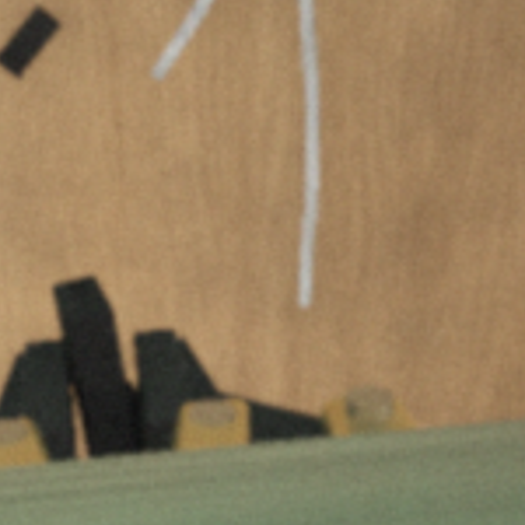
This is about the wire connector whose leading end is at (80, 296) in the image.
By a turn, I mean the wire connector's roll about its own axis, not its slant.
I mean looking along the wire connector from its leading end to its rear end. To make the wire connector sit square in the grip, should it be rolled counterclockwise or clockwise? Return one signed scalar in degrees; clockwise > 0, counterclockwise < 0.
+8
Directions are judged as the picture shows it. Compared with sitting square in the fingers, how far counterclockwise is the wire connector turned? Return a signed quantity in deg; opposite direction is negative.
+8
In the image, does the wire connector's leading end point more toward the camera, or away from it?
toward
